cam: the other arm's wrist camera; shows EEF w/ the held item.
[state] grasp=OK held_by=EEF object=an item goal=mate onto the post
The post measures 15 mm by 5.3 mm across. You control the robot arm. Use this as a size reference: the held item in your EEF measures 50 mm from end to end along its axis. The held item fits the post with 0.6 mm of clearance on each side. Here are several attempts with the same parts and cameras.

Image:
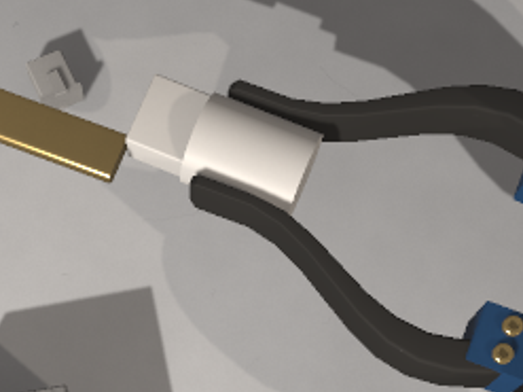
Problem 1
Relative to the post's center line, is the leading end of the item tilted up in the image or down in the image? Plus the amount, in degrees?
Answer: 2° up
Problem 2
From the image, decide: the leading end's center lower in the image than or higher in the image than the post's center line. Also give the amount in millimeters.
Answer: 13.3 mm higher
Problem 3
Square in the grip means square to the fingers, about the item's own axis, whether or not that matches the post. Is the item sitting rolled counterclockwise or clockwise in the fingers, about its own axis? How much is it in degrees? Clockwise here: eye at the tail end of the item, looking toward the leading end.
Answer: 3° counterclockwise

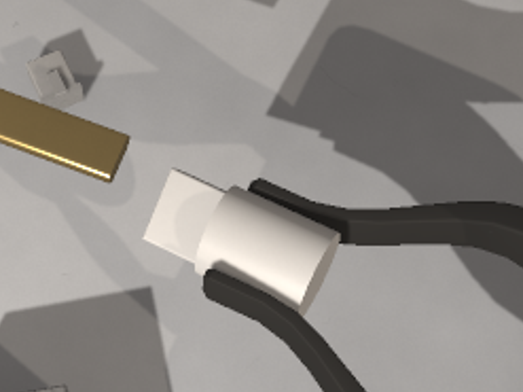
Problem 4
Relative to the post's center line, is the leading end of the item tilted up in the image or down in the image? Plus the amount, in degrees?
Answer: 4° up
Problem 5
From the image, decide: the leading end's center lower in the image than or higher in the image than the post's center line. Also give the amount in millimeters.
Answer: 7.5 mm lower
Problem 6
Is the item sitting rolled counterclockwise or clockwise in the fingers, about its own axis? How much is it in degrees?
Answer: 26° counterclockwise

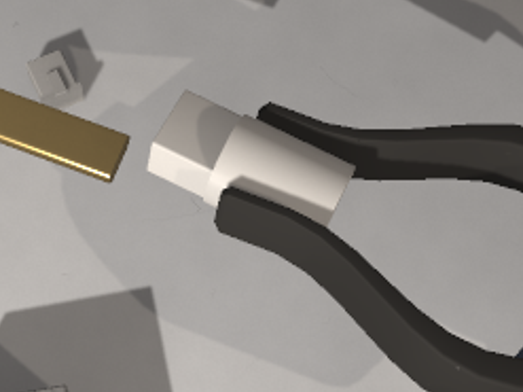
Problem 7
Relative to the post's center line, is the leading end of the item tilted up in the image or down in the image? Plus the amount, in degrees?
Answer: 5° up
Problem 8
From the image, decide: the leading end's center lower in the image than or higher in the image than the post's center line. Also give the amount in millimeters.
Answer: 11.5 mm higher
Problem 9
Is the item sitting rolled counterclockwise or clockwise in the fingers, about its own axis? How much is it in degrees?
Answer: 0°
